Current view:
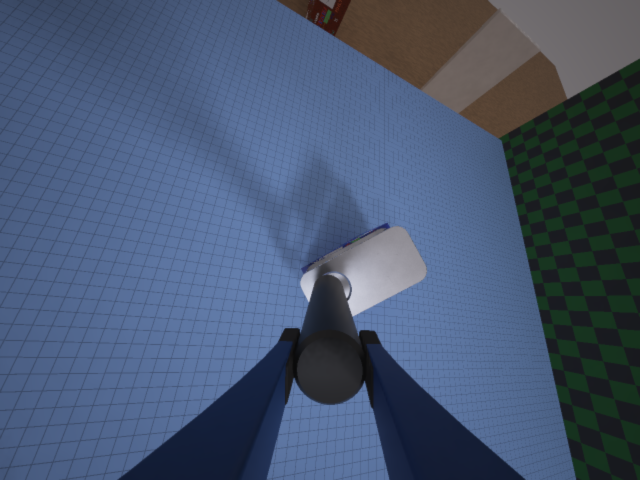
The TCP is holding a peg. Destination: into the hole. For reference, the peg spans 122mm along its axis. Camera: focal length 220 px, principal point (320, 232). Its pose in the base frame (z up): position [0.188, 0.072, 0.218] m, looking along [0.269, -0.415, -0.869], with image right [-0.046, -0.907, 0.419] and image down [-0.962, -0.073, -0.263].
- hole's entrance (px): (333, 289)
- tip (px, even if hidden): (328, 289)
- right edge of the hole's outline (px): (350, 289)
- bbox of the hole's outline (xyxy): [317, 273, 349, 305]
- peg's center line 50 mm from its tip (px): (328, 306)
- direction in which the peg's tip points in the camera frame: [0.03, 0.02, 1.00]
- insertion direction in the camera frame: [0.04, 0.02, 1.00]
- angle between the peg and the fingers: 1°

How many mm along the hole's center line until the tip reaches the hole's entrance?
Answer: Can't tell exactly from nearly end-on: roughly 0 to 7 mm. A look from the side would help.
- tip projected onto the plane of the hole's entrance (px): (328, 288)

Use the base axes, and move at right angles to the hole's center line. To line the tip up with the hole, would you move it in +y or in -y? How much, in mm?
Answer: -y, 4.8 mm

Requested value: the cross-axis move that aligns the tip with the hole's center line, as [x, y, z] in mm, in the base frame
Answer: [-1.1, -4.8, 2.2]

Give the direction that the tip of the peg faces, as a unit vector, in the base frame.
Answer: [0.25, -0.44, -0.86]

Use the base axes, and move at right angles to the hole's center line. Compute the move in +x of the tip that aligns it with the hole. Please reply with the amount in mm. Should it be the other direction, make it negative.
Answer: -1.1

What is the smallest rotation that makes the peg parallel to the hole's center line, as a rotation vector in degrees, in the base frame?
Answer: [-1, 0, 0]

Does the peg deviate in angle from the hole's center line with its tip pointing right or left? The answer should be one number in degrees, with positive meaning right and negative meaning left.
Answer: -1
